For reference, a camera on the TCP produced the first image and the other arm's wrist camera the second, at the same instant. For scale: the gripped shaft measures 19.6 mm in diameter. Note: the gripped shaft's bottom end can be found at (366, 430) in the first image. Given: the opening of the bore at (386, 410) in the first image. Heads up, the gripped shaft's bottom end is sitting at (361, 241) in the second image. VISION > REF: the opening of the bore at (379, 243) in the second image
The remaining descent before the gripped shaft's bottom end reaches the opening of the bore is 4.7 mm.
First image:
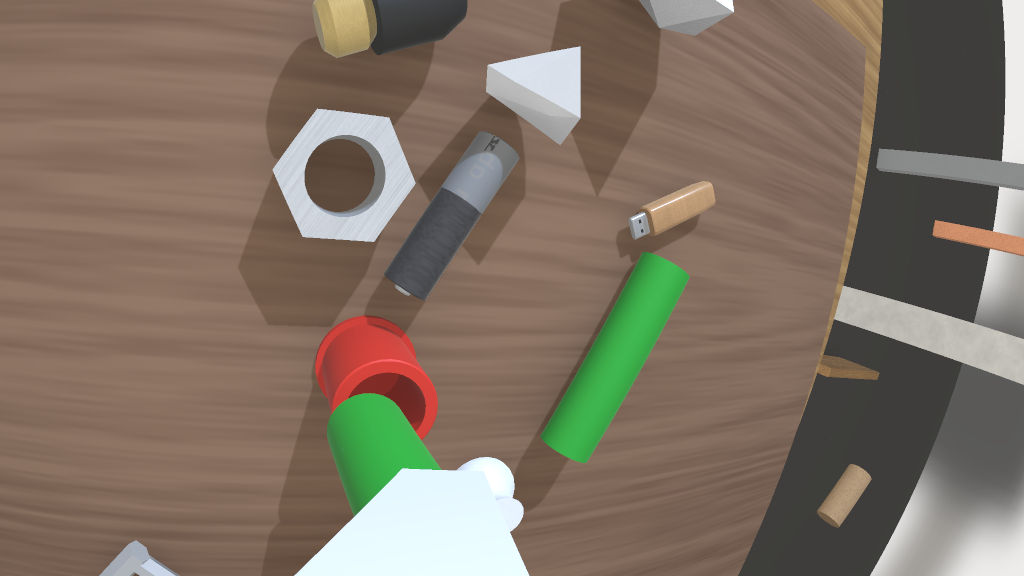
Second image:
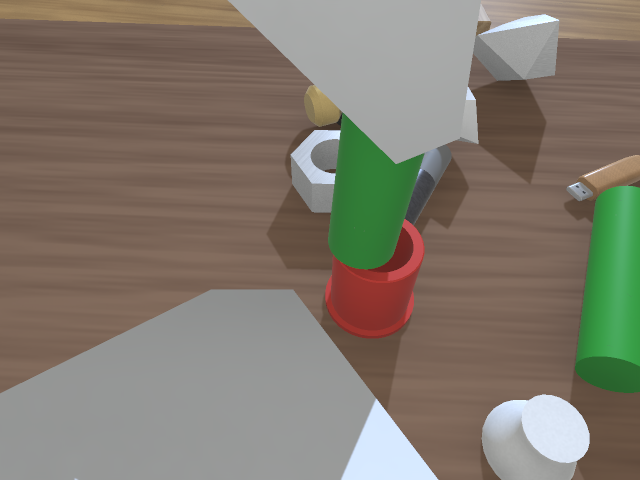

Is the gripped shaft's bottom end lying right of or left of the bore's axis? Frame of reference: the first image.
Left
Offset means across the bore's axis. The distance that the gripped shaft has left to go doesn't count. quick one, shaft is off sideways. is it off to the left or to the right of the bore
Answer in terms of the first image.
to the left
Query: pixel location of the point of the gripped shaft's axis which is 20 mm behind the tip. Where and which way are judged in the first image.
(387, 472)
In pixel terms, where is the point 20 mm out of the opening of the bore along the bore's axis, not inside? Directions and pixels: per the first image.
(404, 450)
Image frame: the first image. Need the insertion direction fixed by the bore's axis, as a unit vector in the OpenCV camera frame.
[-0.41, -0.22, 0.88]
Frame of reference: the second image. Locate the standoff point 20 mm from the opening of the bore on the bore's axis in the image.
(387, 198)
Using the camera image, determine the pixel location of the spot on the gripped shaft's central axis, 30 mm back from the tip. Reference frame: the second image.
(378, 163)
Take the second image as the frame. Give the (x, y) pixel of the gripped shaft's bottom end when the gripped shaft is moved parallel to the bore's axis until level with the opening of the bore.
(360, 251)
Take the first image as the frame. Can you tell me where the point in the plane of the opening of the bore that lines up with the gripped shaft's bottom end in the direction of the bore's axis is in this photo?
(363, 421)
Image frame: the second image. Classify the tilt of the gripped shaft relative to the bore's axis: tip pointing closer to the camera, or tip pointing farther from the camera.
Closer
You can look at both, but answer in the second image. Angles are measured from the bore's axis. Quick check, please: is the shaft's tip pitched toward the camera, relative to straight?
Yes
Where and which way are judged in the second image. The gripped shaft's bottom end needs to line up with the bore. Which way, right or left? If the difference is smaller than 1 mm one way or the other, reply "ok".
Right
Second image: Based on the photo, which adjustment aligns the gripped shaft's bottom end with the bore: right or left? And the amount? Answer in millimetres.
Right, 5.1 mm
